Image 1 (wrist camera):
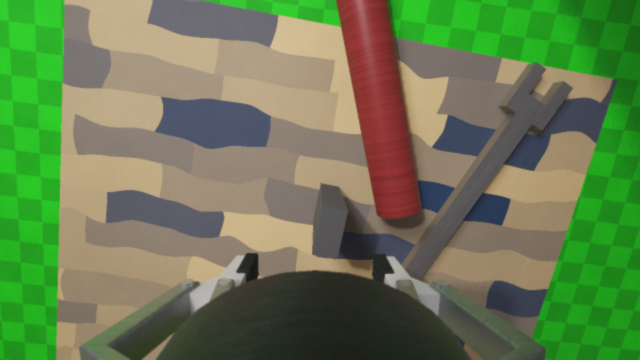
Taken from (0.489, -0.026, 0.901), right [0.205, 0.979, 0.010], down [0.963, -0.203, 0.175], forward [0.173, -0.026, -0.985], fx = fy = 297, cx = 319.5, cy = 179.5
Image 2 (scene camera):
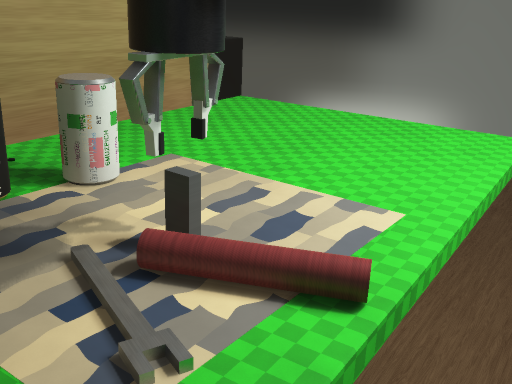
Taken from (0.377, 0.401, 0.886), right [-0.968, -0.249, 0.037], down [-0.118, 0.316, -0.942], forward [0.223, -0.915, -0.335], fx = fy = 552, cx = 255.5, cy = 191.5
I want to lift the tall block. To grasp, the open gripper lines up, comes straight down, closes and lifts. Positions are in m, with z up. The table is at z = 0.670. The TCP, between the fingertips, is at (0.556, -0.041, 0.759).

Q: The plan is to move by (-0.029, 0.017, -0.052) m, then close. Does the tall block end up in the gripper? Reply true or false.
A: false

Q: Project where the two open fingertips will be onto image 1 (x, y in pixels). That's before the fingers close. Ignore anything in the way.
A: (288, 183) and (376, 184)

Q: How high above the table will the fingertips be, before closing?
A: 0.037 m

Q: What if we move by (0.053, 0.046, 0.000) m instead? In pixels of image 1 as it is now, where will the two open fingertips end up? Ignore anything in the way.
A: (365, 337) and (473, 338)

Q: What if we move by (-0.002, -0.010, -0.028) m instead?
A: (250, 243) and (347, 244)

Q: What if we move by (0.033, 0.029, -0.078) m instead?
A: (323, 250) and (397, 251)

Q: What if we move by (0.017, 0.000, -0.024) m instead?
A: (273, 271) and (369, 272)
